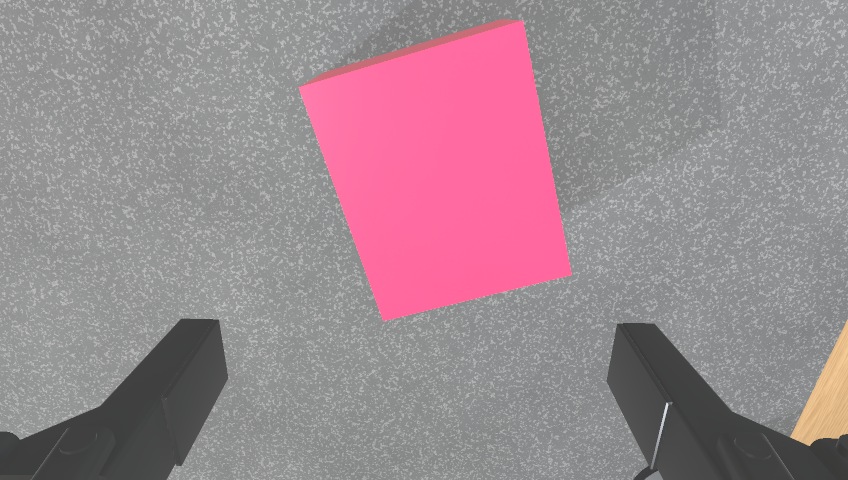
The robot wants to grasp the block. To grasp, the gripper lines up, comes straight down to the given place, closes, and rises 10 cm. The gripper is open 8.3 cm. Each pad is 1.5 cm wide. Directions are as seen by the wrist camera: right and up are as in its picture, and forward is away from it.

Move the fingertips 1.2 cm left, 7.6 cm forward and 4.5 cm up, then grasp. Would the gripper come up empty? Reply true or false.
true
